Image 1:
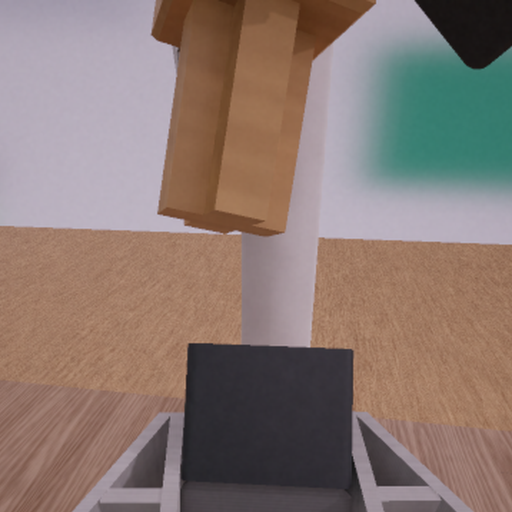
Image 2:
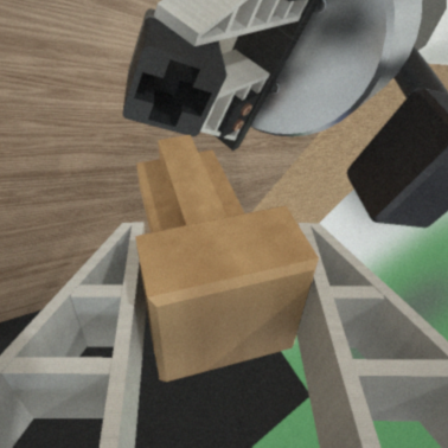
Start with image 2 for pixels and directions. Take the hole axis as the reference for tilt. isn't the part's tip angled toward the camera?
no
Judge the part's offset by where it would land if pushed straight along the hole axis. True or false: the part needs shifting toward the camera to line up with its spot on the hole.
True
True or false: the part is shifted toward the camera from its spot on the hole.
False
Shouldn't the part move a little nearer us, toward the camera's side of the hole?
Yes
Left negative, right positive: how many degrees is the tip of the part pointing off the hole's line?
-11°
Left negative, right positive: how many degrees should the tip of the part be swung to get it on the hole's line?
11°
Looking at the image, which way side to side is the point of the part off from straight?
Left
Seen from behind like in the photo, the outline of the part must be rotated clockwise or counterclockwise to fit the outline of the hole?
clockwise
